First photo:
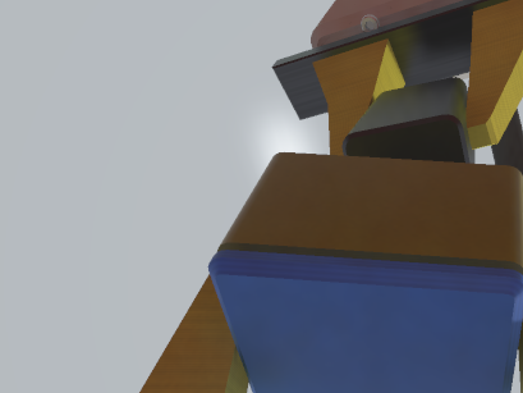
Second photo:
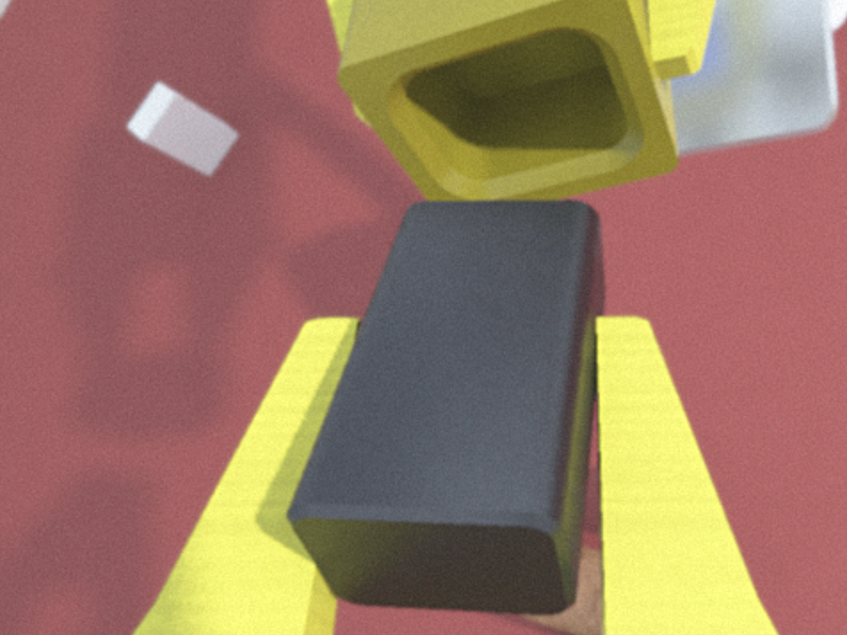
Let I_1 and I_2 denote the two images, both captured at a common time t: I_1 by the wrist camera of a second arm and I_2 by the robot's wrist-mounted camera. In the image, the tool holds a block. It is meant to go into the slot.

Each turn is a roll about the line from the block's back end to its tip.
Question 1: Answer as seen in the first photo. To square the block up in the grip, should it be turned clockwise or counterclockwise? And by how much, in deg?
counterclockwise, 5 deg

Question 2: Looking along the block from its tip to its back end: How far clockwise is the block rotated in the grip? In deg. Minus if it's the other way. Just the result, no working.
5

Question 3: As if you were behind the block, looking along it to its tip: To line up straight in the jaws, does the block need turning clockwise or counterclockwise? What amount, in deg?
clockwise, 5 deg

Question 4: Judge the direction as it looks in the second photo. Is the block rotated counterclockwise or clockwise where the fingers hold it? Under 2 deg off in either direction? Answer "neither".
counterclockwise
